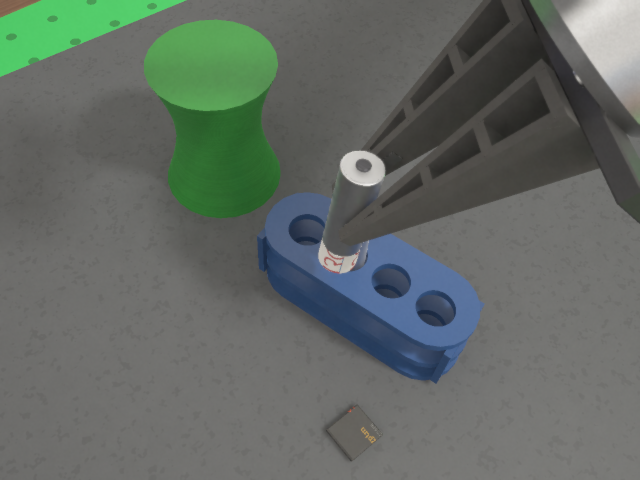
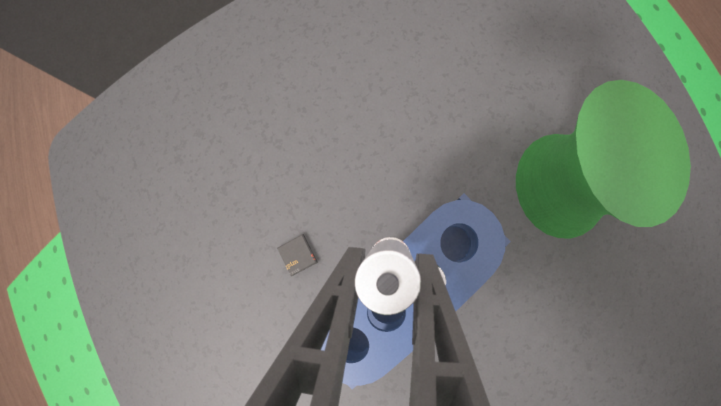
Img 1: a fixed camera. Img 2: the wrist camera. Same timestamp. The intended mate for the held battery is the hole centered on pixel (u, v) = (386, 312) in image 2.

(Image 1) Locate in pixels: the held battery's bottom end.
[337, 257]

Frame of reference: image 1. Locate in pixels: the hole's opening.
[391, 280]

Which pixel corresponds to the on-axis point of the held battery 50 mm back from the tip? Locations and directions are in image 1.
[363, 166]

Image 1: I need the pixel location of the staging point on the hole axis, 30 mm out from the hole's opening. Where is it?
[402, 239]

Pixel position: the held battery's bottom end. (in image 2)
[390, 257]

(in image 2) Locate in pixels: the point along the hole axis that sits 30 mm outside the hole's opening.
[381, 327]

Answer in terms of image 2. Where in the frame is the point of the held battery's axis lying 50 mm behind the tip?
[387, 283]

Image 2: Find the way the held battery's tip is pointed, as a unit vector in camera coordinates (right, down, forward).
[0.09, 0.03, 1.00]

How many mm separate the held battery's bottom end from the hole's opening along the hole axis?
20.3 mm

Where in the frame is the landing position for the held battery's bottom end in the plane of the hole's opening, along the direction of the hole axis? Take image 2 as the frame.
[392, 256]

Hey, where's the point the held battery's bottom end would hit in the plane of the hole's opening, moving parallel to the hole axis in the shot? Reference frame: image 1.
[333, 284]

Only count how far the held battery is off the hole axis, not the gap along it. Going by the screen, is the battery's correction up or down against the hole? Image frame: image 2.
The correction is down on the screen.

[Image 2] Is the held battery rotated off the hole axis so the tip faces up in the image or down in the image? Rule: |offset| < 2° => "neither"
up

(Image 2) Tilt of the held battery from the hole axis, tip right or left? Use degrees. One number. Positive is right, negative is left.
-1

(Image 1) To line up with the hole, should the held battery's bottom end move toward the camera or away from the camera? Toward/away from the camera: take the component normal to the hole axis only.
away

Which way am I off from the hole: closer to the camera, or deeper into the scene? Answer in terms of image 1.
Closer to the camera.
